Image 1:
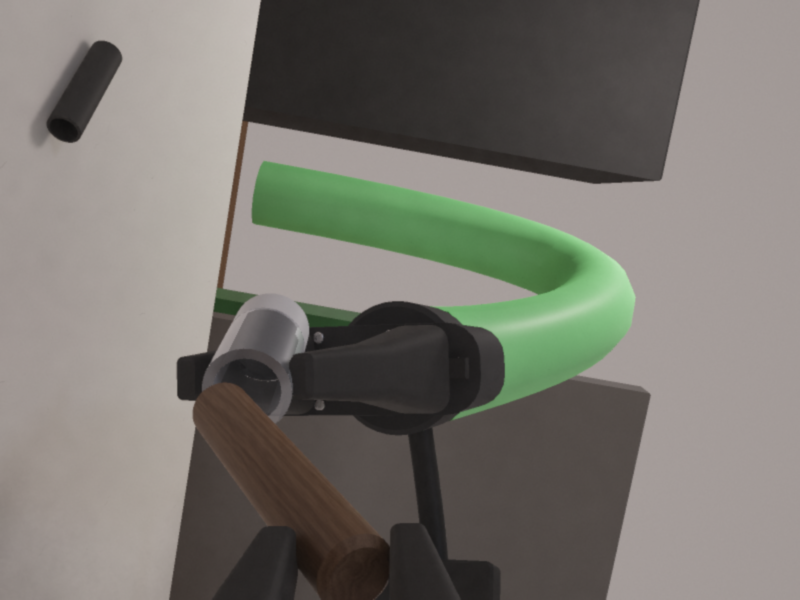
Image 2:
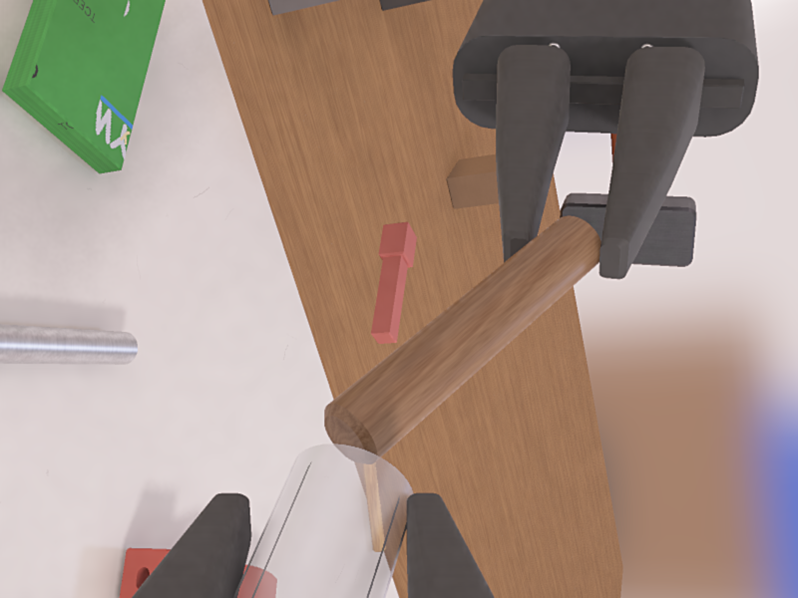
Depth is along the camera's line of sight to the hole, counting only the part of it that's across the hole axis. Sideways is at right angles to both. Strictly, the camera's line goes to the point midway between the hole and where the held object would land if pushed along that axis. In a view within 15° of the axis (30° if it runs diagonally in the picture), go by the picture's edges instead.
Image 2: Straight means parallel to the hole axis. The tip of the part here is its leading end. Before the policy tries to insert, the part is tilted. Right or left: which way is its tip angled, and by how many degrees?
Left, 25.7 degrees
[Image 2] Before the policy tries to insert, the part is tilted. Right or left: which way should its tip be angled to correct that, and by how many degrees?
Right, 25.7 degrees
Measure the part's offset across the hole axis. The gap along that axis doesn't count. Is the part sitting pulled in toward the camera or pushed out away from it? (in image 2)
Pushed out away from the camera, 2.4 mm.
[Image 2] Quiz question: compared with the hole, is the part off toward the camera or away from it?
Away from it
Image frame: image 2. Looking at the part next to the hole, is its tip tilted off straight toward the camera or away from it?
Its tip is tilted off away from the camera.
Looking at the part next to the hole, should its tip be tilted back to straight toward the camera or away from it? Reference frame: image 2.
Its tip should be tilted back toward the camera.
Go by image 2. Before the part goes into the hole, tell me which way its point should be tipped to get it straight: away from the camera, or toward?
Toward
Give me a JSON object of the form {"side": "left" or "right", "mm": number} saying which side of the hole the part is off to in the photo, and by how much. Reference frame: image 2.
{"side": "left", "mm": 5.7}
